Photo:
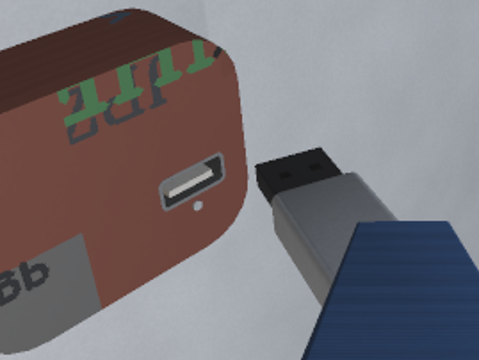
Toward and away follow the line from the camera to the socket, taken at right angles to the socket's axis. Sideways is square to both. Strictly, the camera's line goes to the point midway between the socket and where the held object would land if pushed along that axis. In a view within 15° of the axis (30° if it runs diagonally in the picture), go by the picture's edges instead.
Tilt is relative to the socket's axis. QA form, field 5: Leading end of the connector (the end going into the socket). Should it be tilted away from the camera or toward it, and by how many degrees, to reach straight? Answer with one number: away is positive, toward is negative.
-16°

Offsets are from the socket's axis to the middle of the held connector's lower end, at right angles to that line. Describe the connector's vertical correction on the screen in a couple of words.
Move it down

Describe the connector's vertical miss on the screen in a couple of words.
Too far up

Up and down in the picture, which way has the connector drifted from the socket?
Up

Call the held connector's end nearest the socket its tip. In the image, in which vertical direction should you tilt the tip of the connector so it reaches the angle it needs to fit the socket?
Down

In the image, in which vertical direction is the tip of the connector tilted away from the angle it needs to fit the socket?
Up
